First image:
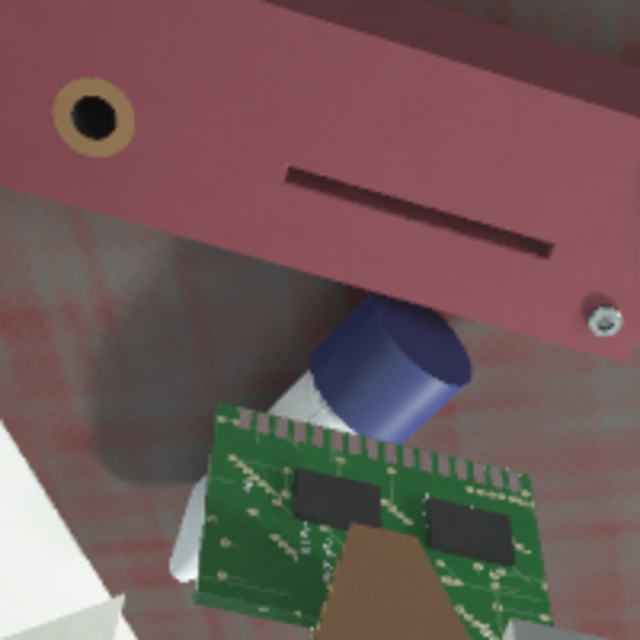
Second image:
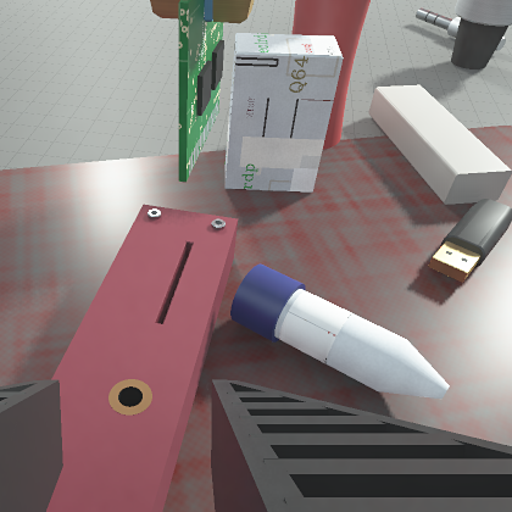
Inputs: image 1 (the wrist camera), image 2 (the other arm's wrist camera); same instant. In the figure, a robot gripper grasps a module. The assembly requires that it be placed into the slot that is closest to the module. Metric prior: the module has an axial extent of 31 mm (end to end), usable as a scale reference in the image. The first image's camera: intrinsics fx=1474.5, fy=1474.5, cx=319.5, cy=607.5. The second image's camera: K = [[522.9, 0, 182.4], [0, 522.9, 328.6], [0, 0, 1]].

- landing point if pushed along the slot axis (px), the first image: (387, 249)
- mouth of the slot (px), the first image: (419, 213)
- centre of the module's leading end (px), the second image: (200, 144)
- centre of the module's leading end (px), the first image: (374, 443)
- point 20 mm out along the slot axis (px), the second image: (175, 221)
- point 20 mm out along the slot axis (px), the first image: (416, 292)
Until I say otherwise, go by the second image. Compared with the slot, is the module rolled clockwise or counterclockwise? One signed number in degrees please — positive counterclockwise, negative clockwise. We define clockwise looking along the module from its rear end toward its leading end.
1
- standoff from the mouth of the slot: 43 mm
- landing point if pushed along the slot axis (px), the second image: (194, 288)
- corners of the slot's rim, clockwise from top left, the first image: (287, 166), (553, 244), (547, 258), (283, 181)
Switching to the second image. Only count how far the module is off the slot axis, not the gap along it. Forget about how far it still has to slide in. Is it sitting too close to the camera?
Yes
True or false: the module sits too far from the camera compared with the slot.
False
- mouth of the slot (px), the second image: (175, 279)
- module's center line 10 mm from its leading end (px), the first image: (376, 499)
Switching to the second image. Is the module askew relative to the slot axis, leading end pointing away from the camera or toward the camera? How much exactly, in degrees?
toward, 3°
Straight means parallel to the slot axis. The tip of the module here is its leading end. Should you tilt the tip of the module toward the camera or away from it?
away
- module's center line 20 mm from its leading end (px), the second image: (203, 45)
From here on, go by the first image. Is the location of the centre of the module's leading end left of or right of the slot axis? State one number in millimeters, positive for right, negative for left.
-4
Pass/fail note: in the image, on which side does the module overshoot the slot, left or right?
Left
